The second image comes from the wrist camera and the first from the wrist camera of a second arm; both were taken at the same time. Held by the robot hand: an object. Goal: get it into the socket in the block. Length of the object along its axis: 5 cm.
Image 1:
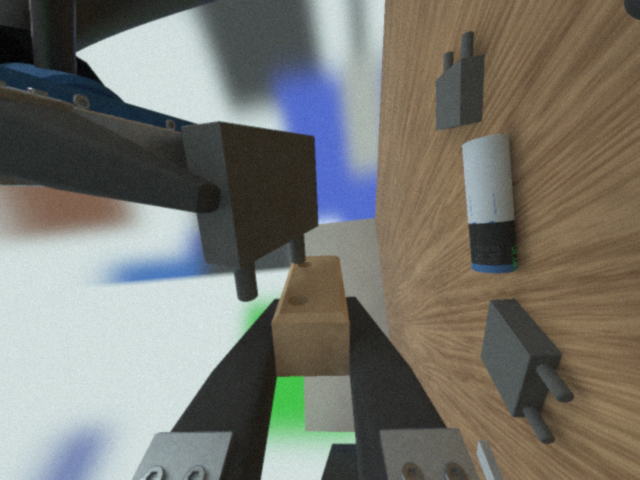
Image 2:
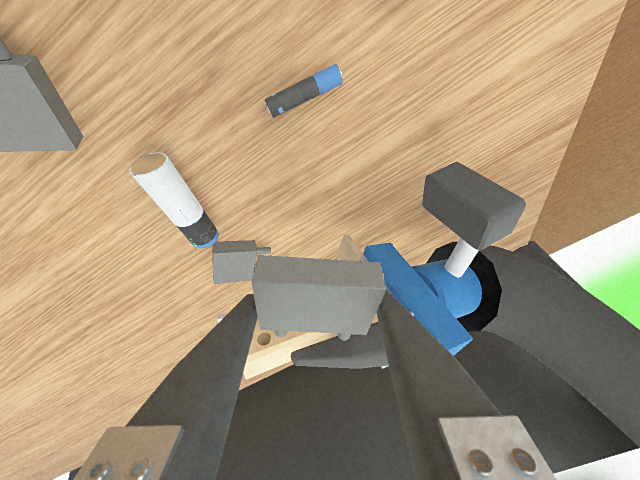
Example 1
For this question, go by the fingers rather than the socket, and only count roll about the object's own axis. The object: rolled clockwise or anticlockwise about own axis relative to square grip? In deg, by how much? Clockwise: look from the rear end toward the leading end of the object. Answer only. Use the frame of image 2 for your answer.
Clockwise, 1°
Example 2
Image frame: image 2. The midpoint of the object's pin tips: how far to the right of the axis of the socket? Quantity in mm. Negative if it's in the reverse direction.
9.9
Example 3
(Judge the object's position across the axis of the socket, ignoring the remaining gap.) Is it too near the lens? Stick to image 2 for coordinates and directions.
Yes
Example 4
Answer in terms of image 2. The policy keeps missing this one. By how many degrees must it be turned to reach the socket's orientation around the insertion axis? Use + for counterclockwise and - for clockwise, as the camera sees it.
24°
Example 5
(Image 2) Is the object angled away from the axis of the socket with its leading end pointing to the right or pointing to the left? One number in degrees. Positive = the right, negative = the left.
-1
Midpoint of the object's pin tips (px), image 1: [276, 277]
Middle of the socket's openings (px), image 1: [302, 279]
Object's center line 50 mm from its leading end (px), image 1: [262, 132]
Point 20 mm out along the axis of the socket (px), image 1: [299, 231]
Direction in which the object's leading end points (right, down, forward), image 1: [0.04, 0.96, 0.28]
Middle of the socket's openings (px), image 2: [293, 327]
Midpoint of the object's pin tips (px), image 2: [312, 333]
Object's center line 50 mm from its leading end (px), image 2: [320, 271]
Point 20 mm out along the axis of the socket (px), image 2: [293, 307]
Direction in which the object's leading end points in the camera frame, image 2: [-0.08, 0.72, 0.69]
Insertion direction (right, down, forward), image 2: [-0.07, 0.73, 0.68]
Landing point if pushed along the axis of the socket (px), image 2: [312, 337]
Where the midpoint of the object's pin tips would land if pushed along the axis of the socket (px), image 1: [277, 288]
